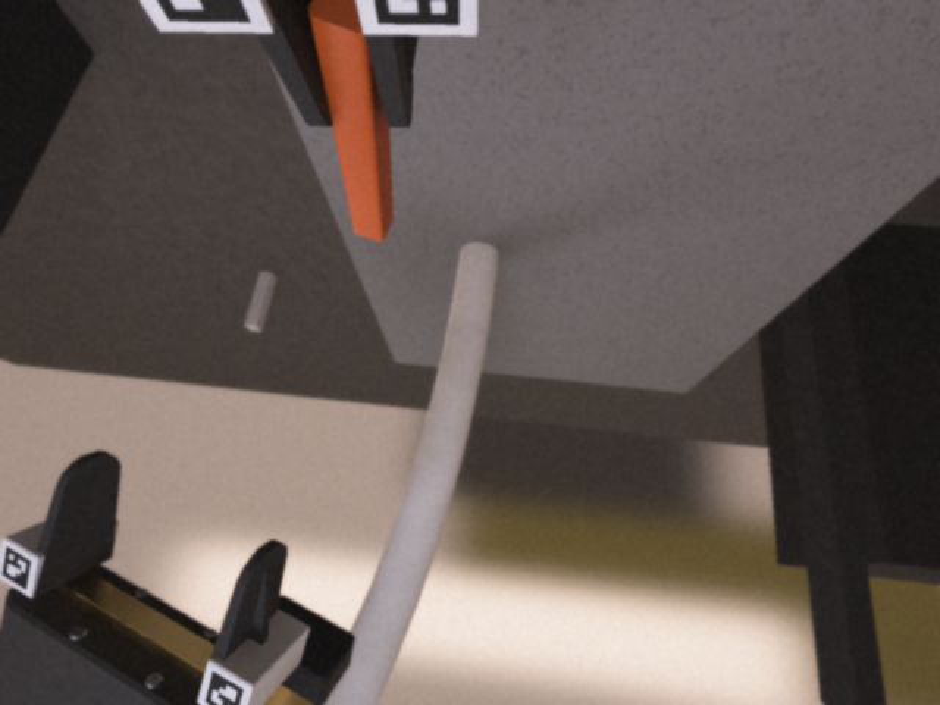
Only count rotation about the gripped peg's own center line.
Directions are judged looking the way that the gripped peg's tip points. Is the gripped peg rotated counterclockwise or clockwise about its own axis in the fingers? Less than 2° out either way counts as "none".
clockwise
